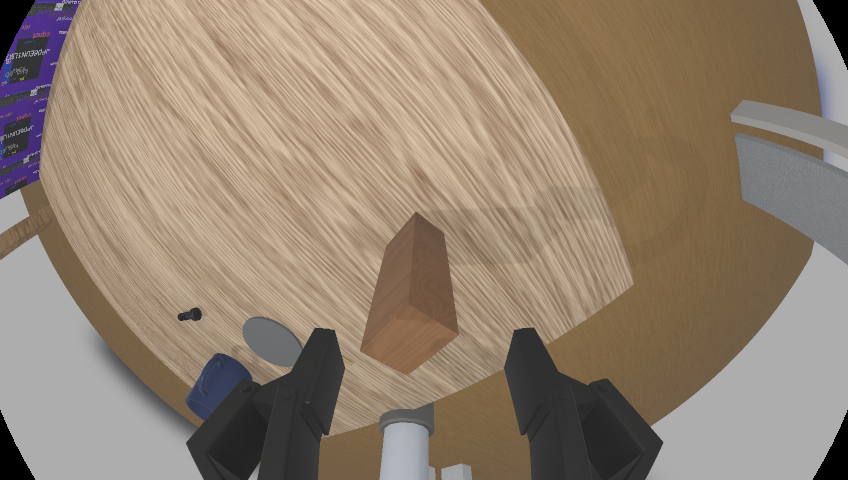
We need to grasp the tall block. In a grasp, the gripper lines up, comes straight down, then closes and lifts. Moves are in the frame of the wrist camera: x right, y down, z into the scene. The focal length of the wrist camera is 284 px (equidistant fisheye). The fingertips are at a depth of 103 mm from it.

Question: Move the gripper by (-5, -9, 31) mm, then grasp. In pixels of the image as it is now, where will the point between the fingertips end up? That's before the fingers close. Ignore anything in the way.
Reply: (413, 310)

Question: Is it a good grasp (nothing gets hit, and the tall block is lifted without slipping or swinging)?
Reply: No

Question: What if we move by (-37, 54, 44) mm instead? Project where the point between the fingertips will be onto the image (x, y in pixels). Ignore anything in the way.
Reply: (361, 403)

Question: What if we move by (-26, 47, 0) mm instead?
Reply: (367, 442)

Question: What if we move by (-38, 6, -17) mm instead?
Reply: (314, 380)

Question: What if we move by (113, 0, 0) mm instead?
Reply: (654, 327)

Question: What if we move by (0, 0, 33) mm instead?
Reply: (424, 327)

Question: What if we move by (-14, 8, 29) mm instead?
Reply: (395, 345)

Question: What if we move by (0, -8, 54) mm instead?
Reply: (424, 302)

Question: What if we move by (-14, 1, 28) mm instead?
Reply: (394, 331)
